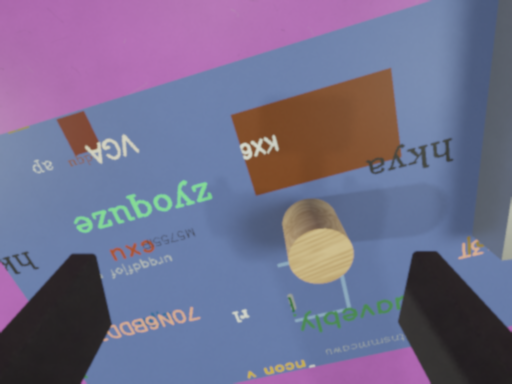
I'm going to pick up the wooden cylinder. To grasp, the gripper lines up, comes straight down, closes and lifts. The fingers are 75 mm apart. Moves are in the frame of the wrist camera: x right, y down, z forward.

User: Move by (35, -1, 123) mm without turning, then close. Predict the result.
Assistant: It's held firmly, and lifts cleanly.

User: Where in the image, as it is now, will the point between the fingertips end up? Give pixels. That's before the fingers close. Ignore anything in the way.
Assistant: (312, 228)
